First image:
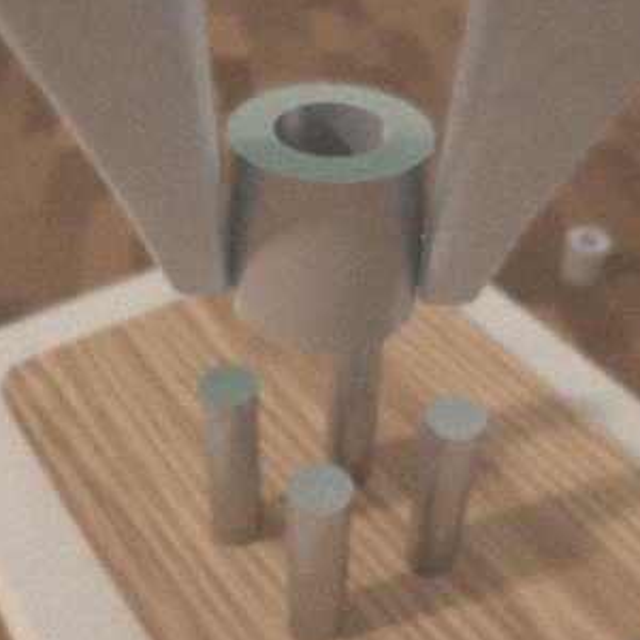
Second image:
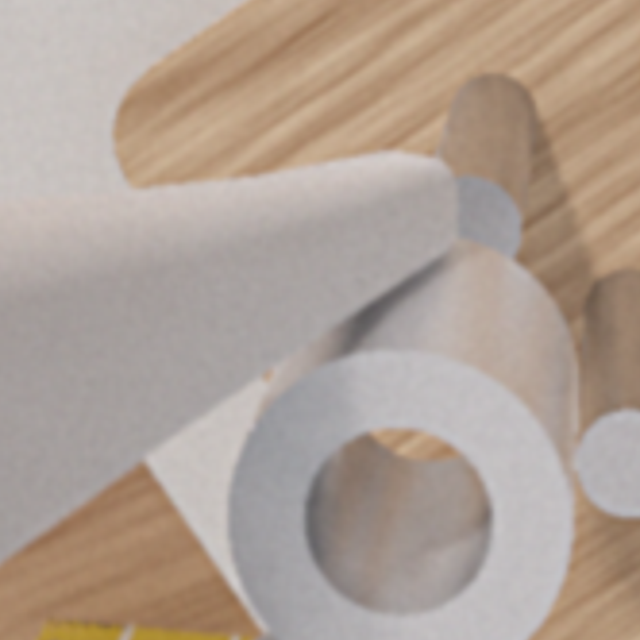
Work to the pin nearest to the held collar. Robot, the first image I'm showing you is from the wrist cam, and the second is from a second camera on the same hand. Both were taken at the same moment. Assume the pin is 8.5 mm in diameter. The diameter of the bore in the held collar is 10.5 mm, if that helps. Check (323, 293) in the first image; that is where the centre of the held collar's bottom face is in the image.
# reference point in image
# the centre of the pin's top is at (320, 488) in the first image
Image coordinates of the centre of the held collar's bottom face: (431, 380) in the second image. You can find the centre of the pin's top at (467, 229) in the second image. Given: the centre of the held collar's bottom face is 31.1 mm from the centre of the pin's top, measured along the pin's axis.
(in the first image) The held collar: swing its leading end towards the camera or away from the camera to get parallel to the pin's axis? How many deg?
0.0 degrees
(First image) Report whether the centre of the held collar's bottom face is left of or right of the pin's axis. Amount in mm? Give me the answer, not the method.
0.5 mm left
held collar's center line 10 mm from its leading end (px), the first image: (327, 211)
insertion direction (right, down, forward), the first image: [-0.05, 0.77, 0.64]
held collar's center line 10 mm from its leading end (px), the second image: (415, 448)
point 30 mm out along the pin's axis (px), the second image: (432, 381)
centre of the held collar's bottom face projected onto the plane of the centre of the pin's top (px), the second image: (467, 223)
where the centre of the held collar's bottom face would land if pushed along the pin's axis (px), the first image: (316, 488)
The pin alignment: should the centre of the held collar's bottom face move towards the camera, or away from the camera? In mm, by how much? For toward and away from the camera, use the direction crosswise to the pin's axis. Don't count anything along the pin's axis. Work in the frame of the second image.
0.5 mm away
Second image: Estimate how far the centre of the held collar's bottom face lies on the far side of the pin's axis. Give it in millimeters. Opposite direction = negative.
-0.5
